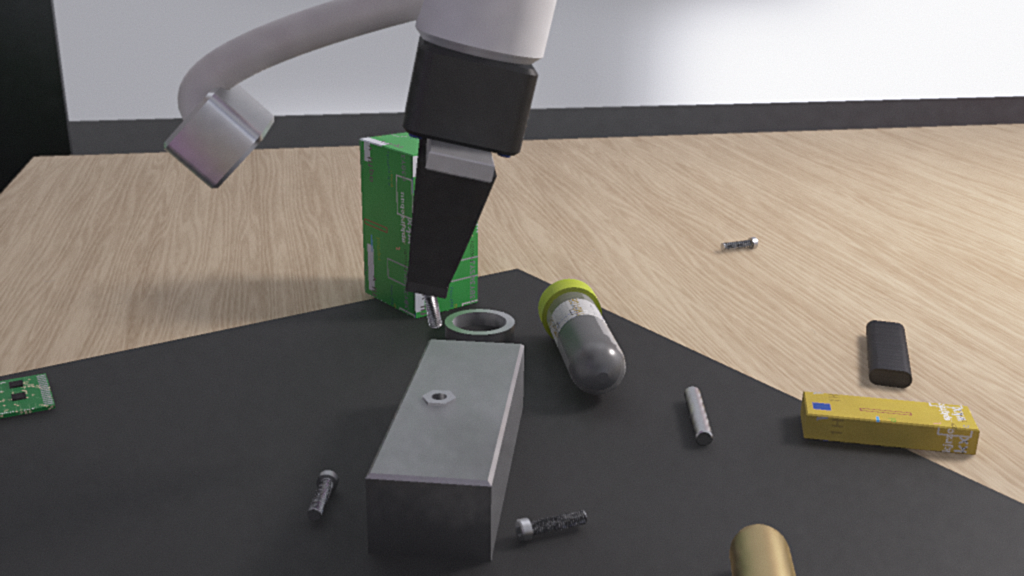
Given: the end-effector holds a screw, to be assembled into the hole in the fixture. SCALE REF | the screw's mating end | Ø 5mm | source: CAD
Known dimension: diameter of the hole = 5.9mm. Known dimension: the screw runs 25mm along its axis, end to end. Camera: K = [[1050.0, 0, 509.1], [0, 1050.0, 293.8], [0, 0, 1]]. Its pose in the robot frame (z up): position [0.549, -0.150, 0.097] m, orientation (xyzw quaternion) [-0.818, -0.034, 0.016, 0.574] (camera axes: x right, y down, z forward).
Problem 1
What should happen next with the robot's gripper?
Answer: Swing the screw's upper end 8° right and 13° away from the camera, pivoting on its tip. Move the screw 1.1 mm right and 23.4 mm toward the camera. Then push it straight in.
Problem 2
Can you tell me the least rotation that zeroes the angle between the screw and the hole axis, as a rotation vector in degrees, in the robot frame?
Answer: [-13, 6, 0]
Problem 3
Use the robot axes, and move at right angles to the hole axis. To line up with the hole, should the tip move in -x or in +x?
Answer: +x
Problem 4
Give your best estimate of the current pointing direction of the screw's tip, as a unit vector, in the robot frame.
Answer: [0.10, 0.23, -0.97]
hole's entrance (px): (439, 396)
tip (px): (435, 324)
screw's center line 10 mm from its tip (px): (431, 303)
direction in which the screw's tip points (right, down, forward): [0.11, 0.84, 0.54]
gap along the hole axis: 19.6 mm
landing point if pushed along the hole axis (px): (436, 370)
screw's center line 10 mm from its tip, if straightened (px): (435, 300)
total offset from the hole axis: 23.4 mm
